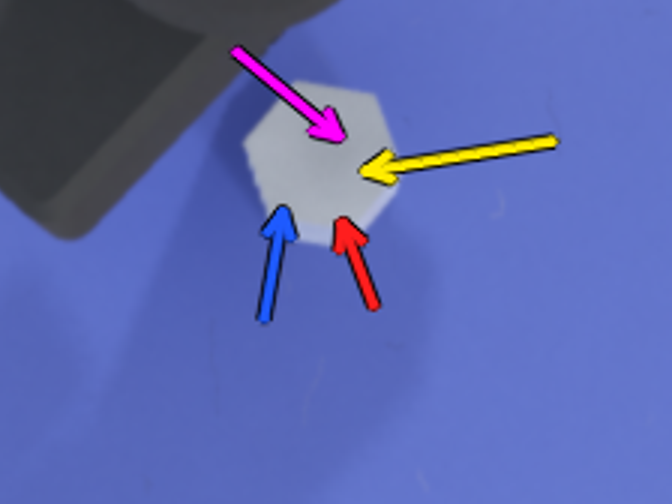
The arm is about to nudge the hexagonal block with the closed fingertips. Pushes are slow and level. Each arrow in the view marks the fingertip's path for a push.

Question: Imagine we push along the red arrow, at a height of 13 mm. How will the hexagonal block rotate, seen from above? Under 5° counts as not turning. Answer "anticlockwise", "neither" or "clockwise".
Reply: neither
